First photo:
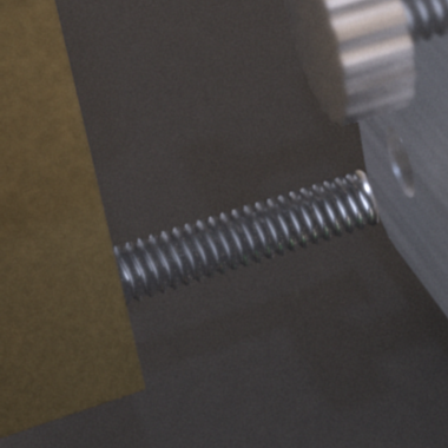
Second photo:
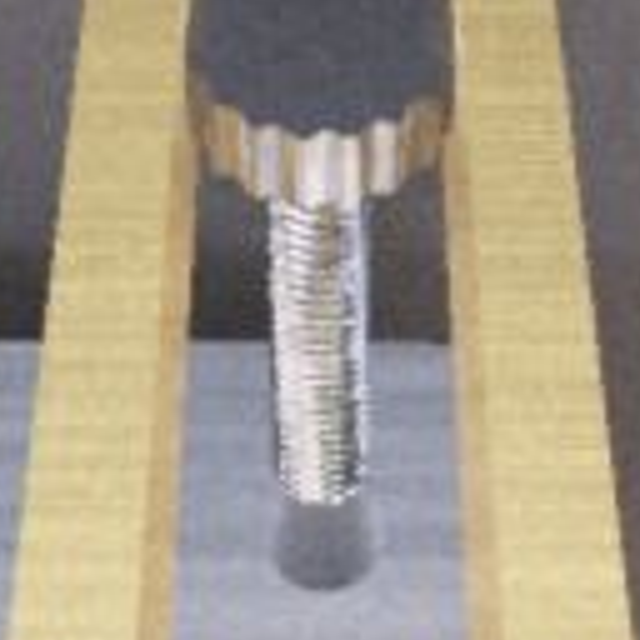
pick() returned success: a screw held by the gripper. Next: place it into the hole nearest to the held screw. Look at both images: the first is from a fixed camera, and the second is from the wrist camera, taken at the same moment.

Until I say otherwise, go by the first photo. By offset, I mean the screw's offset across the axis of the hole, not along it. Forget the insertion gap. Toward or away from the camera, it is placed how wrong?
Too far away from the camera
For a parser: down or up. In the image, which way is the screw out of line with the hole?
down
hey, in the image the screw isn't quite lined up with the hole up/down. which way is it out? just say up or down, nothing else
down
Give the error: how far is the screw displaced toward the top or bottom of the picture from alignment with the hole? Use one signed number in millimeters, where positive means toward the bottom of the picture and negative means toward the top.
+2.4 mm
